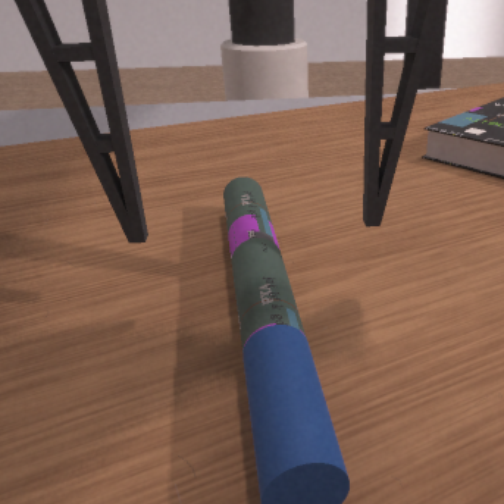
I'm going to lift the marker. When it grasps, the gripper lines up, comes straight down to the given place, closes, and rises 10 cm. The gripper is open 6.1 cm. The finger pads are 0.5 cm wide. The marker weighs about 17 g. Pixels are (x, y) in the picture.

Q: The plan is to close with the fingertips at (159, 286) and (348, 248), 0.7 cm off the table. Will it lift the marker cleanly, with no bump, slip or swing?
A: Yes
